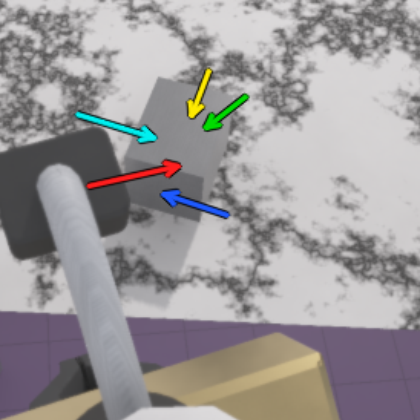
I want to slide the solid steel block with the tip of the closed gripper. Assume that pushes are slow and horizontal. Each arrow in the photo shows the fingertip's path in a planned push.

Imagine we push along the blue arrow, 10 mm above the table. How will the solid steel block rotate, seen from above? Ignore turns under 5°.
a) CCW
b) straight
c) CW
c
